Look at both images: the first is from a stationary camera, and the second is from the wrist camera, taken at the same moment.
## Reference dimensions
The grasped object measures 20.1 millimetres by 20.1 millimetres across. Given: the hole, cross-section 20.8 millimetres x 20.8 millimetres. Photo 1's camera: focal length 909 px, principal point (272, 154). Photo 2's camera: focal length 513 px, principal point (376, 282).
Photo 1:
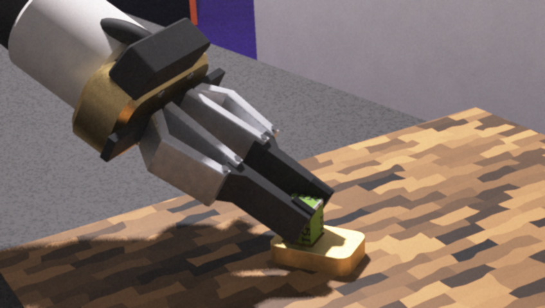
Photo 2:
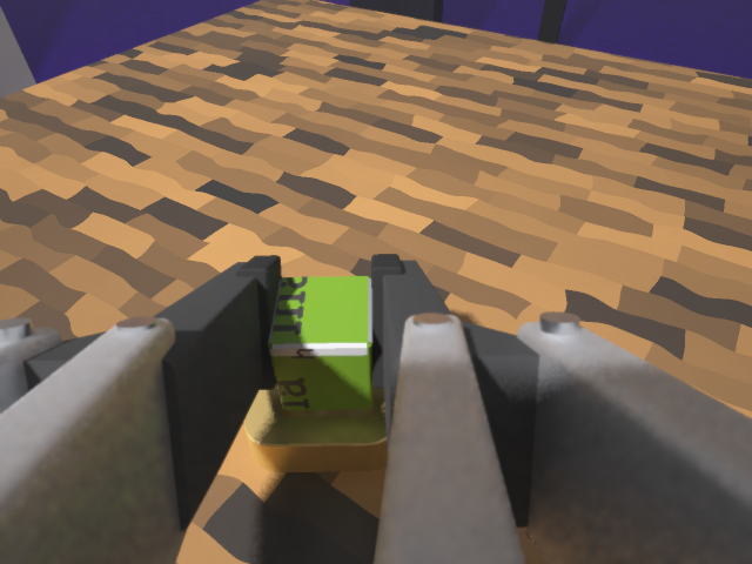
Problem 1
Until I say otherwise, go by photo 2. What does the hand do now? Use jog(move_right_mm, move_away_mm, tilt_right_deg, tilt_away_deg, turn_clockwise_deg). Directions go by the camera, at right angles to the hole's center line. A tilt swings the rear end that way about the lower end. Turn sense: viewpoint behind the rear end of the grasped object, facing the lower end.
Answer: jog(-0.1, 0.0, 0, 0, 0)
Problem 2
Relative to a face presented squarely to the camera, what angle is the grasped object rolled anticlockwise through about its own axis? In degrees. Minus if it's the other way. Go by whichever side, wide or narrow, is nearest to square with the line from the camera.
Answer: -8
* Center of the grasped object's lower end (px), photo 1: (303, 234)
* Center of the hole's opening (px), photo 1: (303, 237)
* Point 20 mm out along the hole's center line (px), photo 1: (302, 208)
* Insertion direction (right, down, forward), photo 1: [0.05, 0.91, 0.40]
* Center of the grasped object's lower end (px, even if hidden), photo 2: (330, 374)
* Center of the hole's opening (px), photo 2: (330, 378)
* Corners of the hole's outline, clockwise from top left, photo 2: (291, 344), (373, 343), (374, 416), (281, 417)
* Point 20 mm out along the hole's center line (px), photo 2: (324, 321)
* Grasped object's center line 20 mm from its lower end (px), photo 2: (323, 316)
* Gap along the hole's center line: 1.6 mm
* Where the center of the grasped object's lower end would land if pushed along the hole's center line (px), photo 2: (330, 378)
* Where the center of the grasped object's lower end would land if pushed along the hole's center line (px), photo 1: (303, 237)
